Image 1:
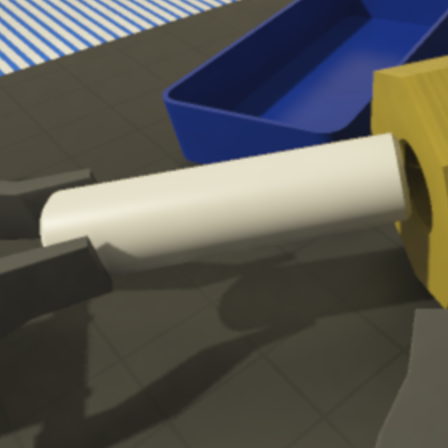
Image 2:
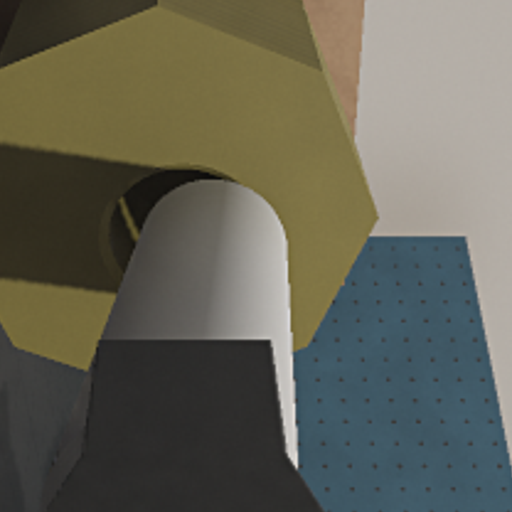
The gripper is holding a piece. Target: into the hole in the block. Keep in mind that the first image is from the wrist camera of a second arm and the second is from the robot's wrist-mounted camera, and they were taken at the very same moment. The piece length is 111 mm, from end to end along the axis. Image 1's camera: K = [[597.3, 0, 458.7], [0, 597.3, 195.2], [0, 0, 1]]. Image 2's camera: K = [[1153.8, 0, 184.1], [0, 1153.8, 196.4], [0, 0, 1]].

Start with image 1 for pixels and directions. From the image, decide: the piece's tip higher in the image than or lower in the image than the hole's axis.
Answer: higher
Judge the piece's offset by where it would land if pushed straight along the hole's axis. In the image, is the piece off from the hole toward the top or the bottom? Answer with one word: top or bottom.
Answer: top
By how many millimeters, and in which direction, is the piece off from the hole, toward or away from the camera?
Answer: 4.2 mm toward the camera
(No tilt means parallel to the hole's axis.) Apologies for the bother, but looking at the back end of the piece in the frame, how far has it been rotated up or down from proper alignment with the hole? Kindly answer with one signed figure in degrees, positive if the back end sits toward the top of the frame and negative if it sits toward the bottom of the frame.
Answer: +4.9°
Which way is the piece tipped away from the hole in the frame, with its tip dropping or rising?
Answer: dropping
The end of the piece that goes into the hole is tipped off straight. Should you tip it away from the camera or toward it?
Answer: away
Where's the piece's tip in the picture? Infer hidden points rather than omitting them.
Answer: (404,175)
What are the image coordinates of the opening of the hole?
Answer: (413,187)
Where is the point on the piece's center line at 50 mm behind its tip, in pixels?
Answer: (257,202)
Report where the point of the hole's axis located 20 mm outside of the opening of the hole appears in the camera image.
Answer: (359,202)
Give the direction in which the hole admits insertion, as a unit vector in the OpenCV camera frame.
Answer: [0.91, -0.26, 0.32]
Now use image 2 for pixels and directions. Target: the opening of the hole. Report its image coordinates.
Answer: (182,239)
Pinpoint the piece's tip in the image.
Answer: (213,248)
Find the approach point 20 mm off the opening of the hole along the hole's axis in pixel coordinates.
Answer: (182,290)
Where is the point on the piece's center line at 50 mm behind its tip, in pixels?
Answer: (199,336)
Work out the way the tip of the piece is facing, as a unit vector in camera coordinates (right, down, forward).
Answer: [0.07, -0.25, 0.97]
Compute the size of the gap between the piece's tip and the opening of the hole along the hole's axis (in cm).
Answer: 0.32 cm
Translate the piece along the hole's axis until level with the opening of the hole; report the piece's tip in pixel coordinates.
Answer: (212,240)
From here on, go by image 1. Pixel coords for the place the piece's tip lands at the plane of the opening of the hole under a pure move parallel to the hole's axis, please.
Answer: (413,173)
